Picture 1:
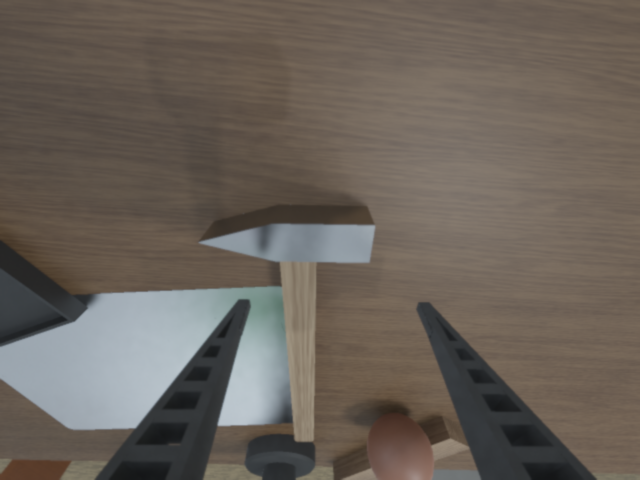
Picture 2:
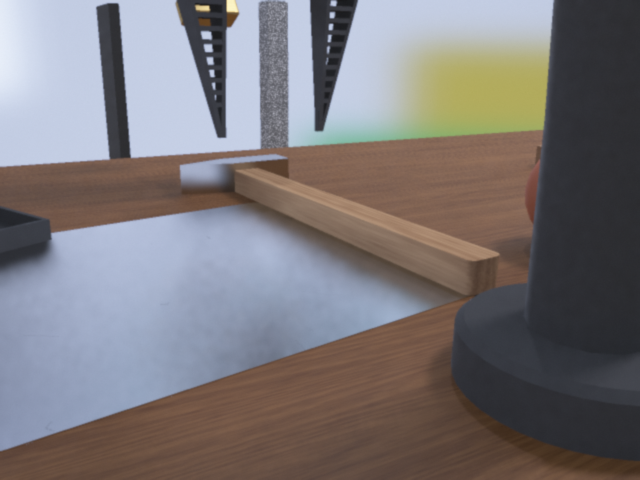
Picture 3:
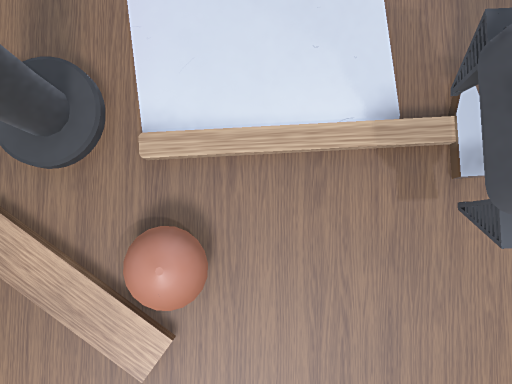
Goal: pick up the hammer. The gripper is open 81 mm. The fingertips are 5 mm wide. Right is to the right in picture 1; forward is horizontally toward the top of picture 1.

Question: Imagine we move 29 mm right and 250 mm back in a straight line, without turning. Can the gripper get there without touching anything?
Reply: No
